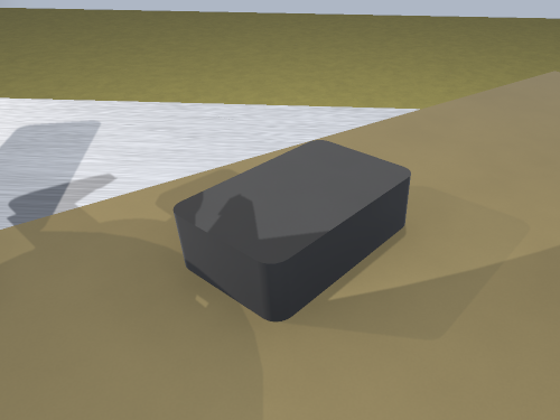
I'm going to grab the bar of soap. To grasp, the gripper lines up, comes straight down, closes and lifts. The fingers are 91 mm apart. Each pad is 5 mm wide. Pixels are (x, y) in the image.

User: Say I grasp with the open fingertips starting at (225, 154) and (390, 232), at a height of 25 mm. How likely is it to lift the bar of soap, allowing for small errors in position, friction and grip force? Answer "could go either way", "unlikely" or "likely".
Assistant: could go either way
